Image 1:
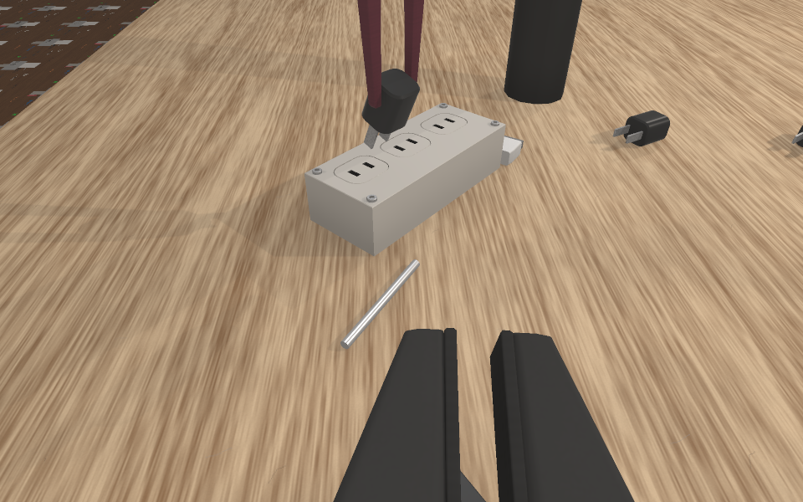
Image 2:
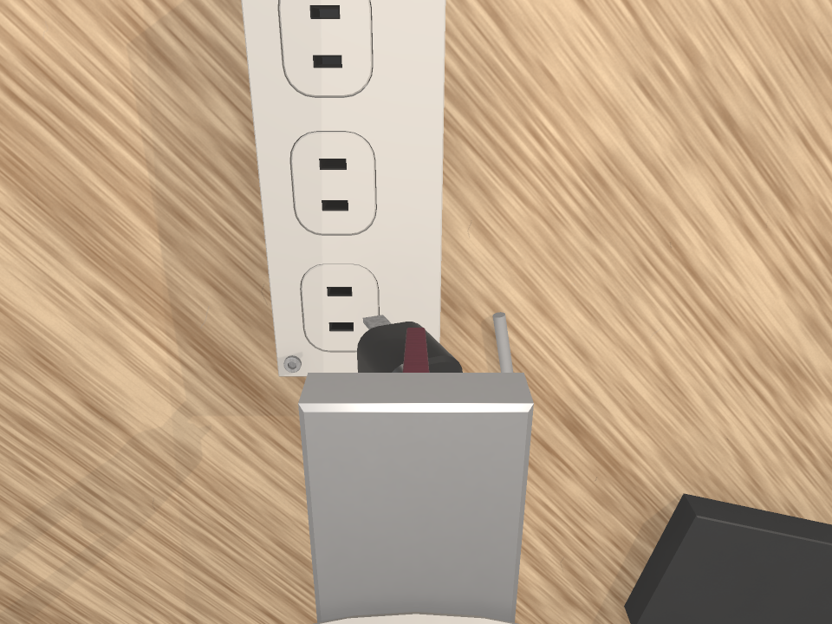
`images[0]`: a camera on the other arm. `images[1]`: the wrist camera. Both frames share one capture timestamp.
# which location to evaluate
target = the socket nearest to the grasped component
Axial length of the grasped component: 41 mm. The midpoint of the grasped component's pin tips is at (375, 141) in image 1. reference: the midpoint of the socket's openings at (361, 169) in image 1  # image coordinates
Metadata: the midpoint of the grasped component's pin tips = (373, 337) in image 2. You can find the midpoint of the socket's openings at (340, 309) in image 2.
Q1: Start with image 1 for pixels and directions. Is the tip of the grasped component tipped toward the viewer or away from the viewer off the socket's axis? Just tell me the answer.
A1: Away
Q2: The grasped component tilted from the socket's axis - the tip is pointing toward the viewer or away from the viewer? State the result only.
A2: Away
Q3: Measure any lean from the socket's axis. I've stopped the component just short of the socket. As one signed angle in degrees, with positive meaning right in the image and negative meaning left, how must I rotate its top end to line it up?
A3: -17°
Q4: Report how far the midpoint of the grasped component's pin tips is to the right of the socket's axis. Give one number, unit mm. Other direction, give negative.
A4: +9
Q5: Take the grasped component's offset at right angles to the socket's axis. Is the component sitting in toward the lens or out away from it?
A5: in
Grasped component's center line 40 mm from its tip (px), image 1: (396, 84)
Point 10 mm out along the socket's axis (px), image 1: (360, 154)
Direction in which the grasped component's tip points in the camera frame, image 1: [-0.30, 0.58, 0.76]
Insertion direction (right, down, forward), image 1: [0.00, 0.77, 0.63]
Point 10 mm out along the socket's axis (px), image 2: (337, 322)
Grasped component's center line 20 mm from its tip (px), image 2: (396, 365)
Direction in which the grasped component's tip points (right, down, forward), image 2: [-0.37, -0.35, 0.86]
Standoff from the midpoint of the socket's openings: 22 mm
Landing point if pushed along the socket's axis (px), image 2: (377, 308)
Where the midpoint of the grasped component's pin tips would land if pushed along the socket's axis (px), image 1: (376, 175)
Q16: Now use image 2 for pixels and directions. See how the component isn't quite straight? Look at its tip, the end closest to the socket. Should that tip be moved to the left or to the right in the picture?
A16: Right
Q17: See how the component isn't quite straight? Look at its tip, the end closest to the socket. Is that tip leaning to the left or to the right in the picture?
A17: Left
